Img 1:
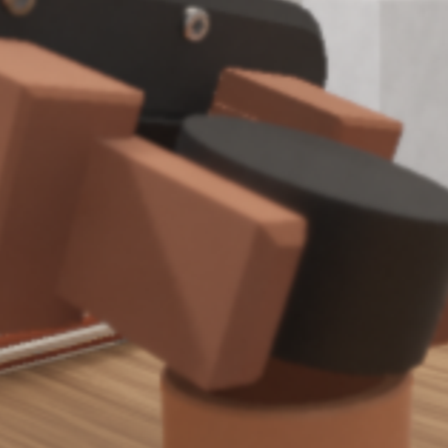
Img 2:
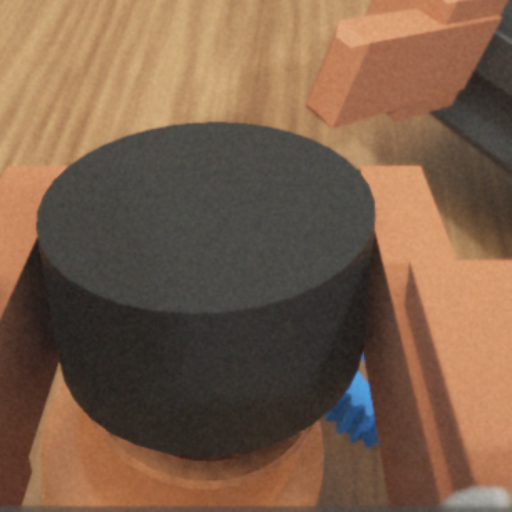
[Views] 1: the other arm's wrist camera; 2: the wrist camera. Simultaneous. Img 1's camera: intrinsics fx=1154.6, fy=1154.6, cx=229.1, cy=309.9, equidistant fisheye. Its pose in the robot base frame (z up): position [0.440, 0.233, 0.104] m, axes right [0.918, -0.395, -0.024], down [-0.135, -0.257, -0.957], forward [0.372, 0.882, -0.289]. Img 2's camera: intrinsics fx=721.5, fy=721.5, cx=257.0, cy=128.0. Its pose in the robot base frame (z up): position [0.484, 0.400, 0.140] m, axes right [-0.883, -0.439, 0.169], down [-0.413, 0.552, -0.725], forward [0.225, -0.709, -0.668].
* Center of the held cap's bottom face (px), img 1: (285, 309)
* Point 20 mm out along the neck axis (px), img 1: (284, 207)
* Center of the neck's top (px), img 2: (205, 358)
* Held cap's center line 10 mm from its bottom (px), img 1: (309, 233)
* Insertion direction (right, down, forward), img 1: [0.02, 0.96, 0.29]
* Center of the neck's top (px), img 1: (286, 367)
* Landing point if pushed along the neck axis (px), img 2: (205, 359)

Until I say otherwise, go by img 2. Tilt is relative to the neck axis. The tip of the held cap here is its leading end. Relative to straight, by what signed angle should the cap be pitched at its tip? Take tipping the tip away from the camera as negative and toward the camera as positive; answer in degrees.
-13°

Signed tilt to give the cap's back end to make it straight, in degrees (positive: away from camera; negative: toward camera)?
-13°
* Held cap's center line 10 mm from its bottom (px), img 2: (210, 262)
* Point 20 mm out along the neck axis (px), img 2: (227, 265)

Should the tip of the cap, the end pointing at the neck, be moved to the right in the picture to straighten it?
No
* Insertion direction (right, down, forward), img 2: [-0.17, 0.72, 0.67]
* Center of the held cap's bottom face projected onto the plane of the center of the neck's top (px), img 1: (285, 366)
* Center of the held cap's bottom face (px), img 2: (213, 328)

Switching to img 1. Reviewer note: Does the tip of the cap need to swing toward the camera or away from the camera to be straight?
The tip needs to swing 2° toward the camera.

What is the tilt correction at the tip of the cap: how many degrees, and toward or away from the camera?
2° toward the camera
